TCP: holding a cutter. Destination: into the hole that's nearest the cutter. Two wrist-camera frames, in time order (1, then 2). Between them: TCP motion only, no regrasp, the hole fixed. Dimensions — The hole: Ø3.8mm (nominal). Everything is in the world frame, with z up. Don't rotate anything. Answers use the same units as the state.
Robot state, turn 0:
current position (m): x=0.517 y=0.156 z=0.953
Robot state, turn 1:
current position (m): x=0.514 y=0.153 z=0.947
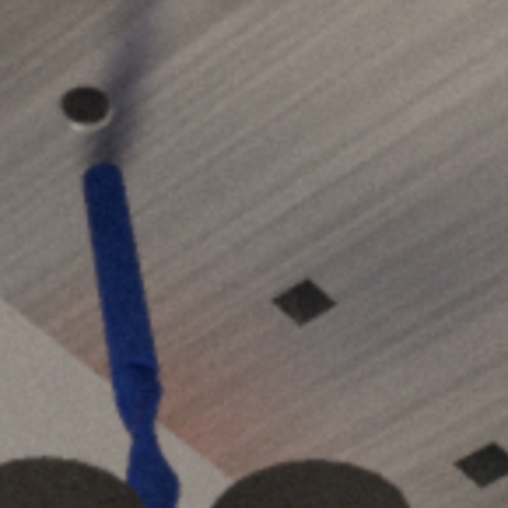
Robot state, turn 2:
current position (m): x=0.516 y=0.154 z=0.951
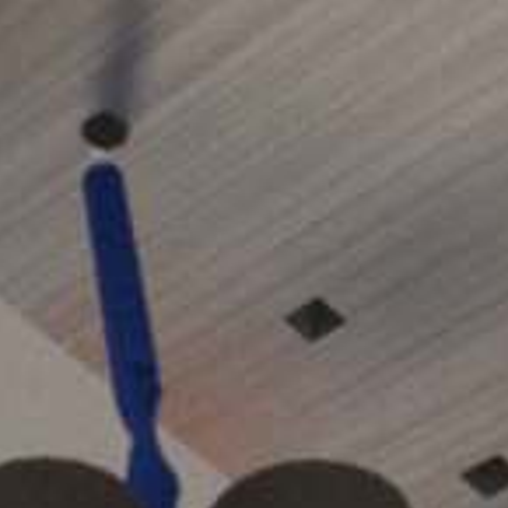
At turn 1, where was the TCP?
x=0.514 y=0.153 z=0.947
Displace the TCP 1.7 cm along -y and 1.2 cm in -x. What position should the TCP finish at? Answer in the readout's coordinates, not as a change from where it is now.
x=0.504 y=0.137 z=0.951
